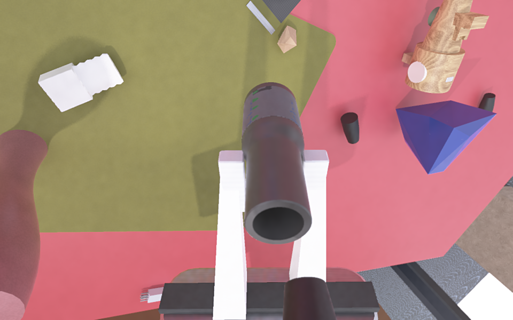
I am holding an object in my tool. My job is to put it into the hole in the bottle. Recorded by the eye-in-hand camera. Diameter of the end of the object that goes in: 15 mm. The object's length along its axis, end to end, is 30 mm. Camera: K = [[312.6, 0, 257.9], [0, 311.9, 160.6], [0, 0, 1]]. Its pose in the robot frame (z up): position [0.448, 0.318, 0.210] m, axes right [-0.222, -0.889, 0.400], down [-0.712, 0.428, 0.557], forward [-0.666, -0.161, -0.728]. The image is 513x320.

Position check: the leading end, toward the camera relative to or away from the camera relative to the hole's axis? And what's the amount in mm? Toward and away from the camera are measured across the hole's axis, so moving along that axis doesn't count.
Away, 8 mm
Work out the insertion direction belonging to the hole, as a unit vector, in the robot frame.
[-0.06, -0.39, -0.92]
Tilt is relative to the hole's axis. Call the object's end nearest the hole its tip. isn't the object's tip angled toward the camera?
yes
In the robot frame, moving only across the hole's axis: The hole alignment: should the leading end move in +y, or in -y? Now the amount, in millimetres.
+y, 4 mm
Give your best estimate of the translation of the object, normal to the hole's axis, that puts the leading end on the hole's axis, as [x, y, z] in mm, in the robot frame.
[8.3, 4.4, -2.5]
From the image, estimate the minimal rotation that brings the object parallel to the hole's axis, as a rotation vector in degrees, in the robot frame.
[1, 7, -3]
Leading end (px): x=305, y=285
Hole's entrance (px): x=278, y=224
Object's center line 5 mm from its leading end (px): x=307, y=304
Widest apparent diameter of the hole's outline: 52 px
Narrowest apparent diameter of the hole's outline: 33 px
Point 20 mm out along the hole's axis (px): x=282, y=288
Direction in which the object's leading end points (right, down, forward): [-0.01, -0.73, 0.69]
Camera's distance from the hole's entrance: 9.5 cm
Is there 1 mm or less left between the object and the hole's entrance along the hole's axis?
No
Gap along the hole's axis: 15 mm
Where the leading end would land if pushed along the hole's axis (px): x=299, y=238
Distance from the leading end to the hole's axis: 10 mm
